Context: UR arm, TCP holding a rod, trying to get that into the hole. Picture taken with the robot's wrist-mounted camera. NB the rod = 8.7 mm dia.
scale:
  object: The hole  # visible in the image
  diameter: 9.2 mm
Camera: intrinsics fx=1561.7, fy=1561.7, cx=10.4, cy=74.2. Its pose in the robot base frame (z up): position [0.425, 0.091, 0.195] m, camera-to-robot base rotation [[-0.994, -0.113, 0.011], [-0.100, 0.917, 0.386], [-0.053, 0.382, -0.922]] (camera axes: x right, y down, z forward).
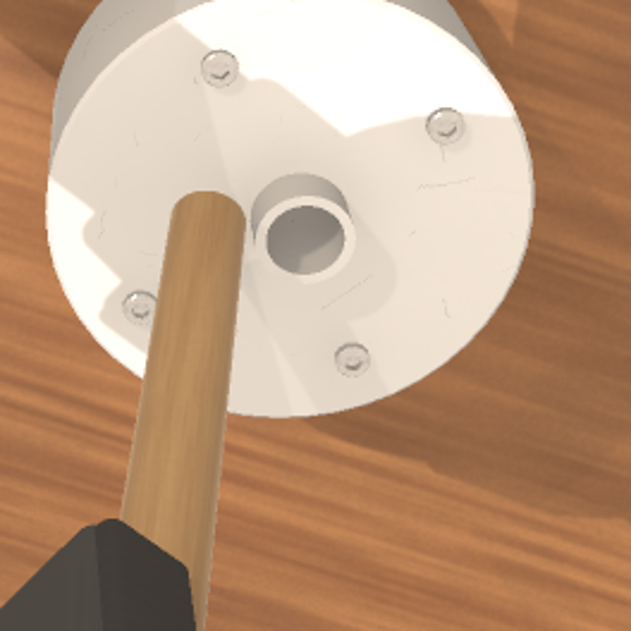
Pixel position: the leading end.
(208, 221)
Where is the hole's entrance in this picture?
(305, 240)
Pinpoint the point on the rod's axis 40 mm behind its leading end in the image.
(173, 480)
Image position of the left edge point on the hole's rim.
(266, 247)
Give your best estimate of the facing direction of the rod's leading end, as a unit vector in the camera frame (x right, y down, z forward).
[0.19, -0.53, 0.82]
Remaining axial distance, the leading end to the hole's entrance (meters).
0.0031 m
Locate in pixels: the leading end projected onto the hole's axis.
(308, 253)
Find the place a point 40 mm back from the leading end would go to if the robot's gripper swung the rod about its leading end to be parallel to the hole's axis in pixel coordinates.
(235, 425)
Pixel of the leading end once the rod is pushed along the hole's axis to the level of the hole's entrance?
(206, 208)
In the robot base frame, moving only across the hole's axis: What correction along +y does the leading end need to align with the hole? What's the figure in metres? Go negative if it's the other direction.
0.0027
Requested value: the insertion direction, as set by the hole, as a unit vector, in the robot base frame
[0.00, 0.00, -1.00]
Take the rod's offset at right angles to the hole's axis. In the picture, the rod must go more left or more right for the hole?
More right
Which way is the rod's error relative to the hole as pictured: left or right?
Left
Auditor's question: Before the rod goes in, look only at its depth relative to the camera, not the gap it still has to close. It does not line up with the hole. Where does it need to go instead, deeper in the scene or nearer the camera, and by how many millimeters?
Deeper in the scene, 6.5 mm
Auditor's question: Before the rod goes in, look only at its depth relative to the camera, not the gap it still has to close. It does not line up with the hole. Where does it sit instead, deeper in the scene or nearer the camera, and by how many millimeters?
Nearer the camera, 6.5 mm
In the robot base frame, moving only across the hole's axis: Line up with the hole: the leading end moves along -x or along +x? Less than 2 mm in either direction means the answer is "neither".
-x
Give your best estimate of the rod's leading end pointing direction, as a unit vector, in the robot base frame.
[-0.12, -0.19, -0.97]
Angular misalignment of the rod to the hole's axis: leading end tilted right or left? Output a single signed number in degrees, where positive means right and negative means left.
10
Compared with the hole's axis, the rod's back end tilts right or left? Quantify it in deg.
Left, 10°
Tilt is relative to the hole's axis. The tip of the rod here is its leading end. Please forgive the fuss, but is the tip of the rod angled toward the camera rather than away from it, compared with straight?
Yes
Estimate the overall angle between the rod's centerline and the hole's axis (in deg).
13°
